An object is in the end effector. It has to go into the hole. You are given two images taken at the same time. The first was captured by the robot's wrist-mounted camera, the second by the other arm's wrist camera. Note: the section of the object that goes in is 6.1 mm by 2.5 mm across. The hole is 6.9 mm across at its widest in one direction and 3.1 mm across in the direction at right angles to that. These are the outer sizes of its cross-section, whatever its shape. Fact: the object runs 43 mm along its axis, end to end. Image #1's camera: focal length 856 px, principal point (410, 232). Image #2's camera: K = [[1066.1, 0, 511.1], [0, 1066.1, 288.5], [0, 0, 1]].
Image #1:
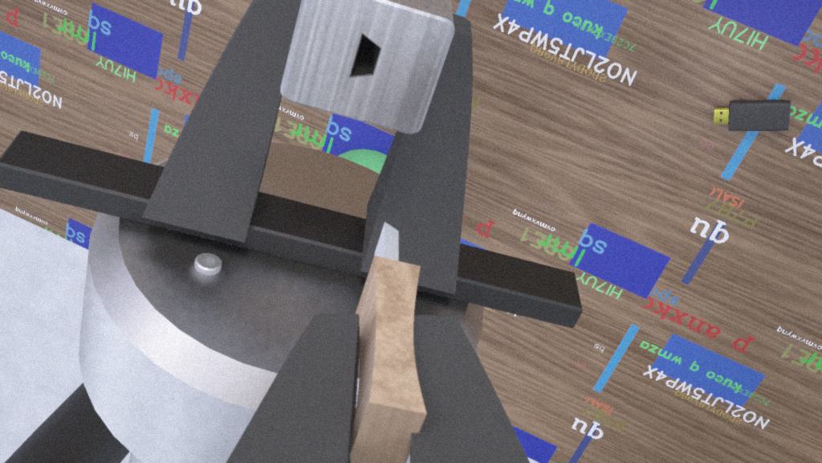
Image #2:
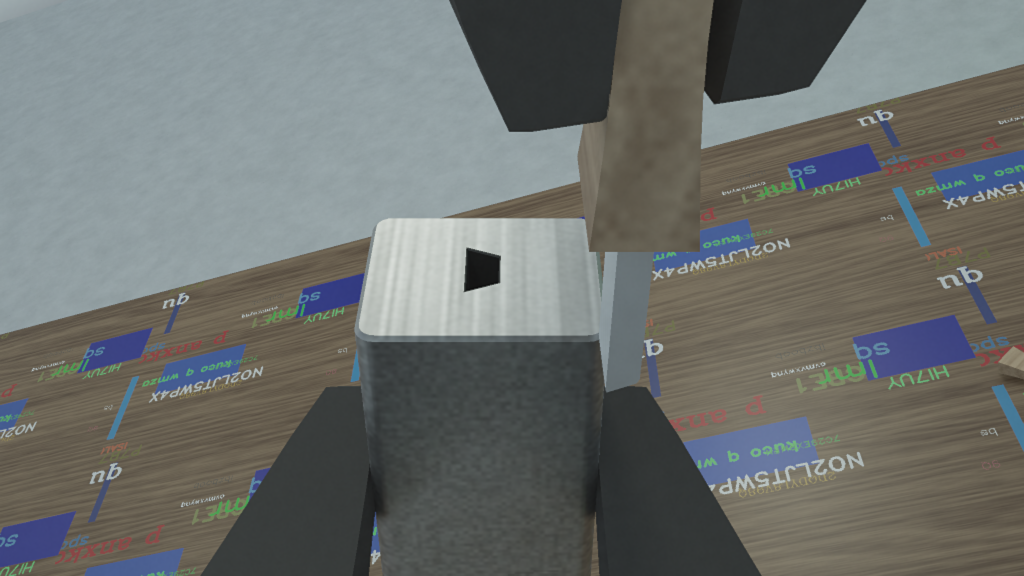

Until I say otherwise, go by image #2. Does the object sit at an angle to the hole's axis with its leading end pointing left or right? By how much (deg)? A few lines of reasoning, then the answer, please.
Leading end at (618, 367)
20 mm back along its center line: (642, 122)
If it were straight, that would be at (638, 122)
The difference has a component of 3.7 px right
At about 16.33 px/mm, that's 3.7 / 16.33 = 0.2 mm
Its rear end leans asin(0.2 / 20) = 1° that way, so its leading end points left
Answer: left, 1°
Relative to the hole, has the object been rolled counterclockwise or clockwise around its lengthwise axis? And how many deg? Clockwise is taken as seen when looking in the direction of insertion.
counterclockwise, 1°
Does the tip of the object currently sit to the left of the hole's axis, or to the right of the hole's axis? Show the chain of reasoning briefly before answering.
Leading end at (618, 367), hole at (482, 269)
Gap along the axis ≈ 8.8 mm
Pushed straight in, it lands at (611, 452)
Its miss has a component of 131.6 px right
Scale that way ≈ 11.53 px/mm
Offset = 131.6 / 11.53 = 11.4 mm
Answer: right
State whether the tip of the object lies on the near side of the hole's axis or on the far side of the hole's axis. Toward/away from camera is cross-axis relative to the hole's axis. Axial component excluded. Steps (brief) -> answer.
Image #2: leading end at (618, 367), hole at (482, 269)
Image #1: leading end at (387, 237), hole at (366, 58)
Let g be the gap along the axis, d the offset away from image #2's camera, and s the offset to the right in image #2
s ≈ 11.4 mm
In image #2 it looks -7.3 mm out along the axis: 0.81 g + 0.59 d - 0.04 s = -7.3
In image #1 it looks 27.1 mm out along the axis: 0.37 g - 0.91 d + 0.19 s = 27.1
Solving: g = 8.9 mm, d = -23.8 mm
Answer: near side
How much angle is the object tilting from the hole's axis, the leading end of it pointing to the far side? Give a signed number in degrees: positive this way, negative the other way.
0
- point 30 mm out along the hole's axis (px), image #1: (356, 151)
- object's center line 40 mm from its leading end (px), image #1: (384, 422)
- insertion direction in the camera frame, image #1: [0.00, -0.54, 0.84]
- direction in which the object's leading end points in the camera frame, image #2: [-0.01, 0.80, 0.60]
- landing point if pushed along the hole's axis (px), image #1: (388, 208)
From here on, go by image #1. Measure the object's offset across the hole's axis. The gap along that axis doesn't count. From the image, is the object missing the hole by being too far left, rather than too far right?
No
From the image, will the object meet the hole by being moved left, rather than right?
Yes
